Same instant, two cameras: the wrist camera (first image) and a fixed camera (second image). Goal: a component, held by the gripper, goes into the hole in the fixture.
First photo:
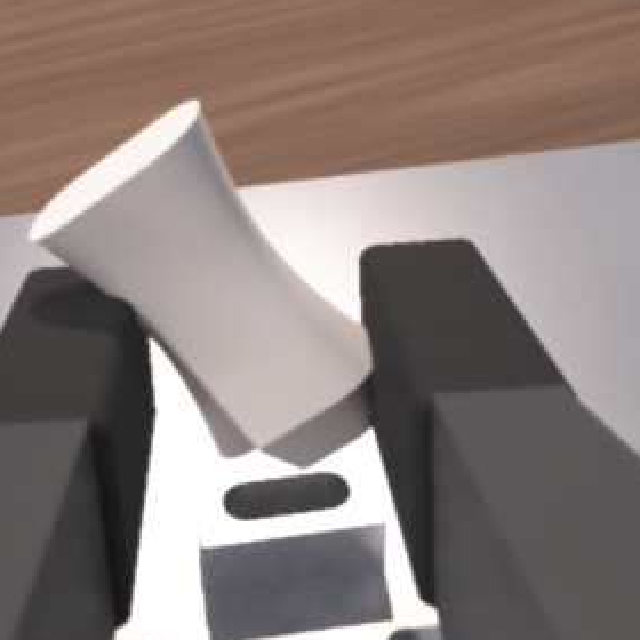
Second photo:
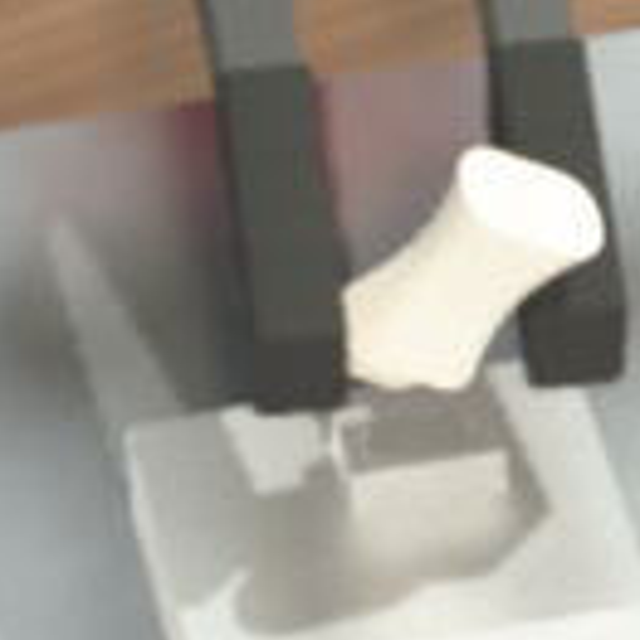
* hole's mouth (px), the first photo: (286, 495)
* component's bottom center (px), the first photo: (335, 443)
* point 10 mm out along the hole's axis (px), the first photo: (281, 400)
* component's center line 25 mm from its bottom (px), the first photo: (131, 193)
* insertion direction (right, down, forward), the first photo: [0.06, 0.77, 0.63]
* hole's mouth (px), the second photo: (418, 431)
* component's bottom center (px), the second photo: (372, 369)
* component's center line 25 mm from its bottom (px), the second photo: (519, 216)
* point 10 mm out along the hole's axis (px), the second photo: (416, 352)
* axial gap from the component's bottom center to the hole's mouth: 7 mm
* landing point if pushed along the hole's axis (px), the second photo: (374, 422)
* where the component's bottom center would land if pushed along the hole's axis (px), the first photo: (336, 507)
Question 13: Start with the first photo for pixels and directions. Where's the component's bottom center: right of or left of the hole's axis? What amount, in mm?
right, 4 mm
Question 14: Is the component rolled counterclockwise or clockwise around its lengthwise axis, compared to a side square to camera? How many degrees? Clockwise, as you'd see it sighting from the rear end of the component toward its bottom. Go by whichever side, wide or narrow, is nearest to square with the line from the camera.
clockwise, 18 degrees
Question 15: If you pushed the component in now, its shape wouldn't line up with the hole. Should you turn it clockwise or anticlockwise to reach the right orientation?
Turn it anticlockwise.
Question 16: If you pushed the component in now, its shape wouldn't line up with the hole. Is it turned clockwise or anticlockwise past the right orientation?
It's turned clockwise past it.
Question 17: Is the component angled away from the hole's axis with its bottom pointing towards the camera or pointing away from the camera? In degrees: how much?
towards, 9 degrees
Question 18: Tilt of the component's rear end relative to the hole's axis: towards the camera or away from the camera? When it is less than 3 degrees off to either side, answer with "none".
away
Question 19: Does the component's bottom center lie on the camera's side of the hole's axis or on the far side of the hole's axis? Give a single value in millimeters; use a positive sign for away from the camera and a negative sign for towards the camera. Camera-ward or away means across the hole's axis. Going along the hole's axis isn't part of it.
-2
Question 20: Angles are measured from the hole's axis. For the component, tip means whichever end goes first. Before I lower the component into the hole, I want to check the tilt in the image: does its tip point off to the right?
Yes
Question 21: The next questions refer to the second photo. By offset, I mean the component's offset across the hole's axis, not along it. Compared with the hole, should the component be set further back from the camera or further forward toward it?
Further forward
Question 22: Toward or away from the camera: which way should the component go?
Toward the camera
